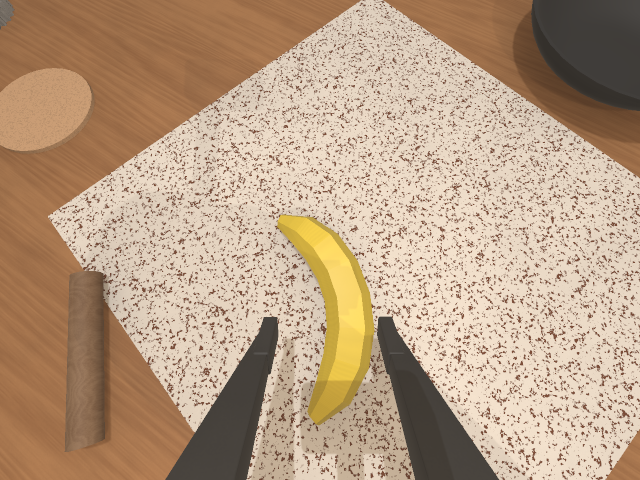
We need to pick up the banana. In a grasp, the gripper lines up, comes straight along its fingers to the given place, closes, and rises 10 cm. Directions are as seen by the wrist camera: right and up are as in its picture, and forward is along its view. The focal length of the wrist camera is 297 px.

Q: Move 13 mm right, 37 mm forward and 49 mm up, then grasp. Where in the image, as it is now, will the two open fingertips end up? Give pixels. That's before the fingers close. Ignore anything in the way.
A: (307, 231) and (387, 230)

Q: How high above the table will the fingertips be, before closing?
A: 42 mm

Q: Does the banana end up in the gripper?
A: No
